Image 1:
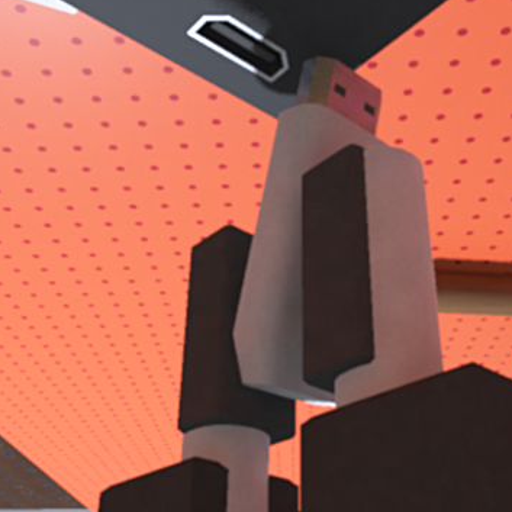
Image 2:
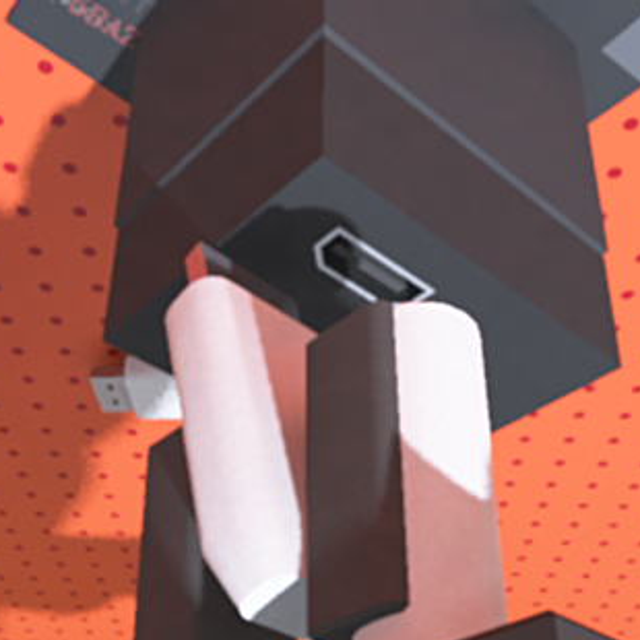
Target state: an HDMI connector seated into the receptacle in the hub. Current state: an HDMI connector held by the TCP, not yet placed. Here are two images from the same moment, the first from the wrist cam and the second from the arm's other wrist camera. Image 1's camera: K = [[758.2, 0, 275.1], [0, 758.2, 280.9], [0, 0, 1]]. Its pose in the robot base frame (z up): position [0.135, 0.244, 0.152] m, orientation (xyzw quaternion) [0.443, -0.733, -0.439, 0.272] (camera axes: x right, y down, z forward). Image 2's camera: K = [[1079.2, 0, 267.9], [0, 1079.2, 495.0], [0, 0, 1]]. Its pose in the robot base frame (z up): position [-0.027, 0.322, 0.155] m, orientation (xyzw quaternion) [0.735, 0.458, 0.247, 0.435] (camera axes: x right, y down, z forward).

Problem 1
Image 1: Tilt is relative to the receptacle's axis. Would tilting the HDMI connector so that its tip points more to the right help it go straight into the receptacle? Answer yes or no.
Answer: no

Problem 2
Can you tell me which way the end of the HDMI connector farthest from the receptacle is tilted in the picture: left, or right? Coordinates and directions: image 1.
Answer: Left

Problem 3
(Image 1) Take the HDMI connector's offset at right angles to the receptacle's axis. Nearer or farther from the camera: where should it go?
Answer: nearer

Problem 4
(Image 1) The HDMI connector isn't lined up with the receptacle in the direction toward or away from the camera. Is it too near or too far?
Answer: Too far

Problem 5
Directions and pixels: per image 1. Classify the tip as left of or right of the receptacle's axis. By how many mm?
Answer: right, 15 mm

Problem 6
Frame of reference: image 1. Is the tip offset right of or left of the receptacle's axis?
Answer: right

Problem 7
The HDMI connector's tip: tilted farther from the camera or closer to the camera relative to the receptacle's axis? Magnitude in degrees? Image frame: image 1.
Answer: closer, 13°
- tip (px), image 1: [348, 78]
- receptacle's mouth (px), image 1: [244, 46]
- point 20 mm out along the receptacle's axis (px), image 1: [242, 155]
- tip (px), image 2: [236, 284]
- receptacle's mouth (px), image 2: [369, 273]
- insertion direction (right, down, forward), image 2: [0.04, -0.87, 0.50]
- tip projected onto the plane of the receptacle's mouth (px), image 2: [237, 256]
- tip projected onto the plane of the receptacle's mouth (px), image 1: [347, 57]
